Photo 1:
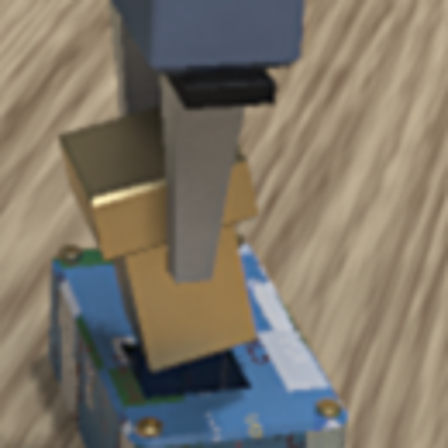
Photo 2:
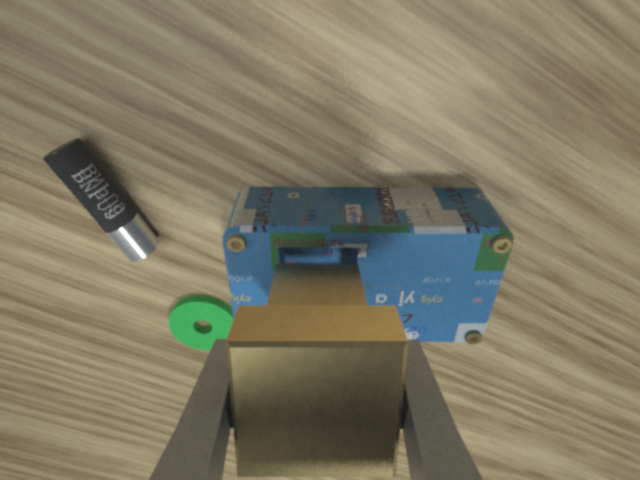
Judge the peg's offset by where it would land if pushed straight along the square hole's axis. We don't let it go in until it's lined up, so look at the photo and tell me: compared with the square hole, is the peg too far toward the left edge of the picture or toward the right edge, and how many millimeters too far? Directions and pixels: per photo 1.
Toward the right edge, 1 mm
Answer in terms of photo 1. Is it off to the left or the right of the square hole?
right
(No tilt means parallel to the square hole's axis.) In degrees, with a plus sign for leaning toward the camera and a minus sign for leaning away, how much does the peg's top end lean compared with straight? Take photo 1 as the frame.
+4°
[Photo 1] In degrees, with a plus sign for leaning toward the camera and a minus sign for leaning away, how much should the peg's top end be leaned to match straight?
-4°
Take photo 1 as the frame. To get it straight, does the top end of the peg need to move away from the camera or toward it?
Away
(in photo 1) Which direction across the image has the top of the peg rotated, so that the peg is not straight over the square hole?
Left
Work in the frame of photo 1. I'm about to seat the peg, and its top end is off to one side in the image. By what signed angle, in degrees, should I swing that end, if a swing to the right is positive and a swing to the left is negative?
13°
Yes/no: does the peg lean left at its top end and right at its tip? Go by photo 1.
yes
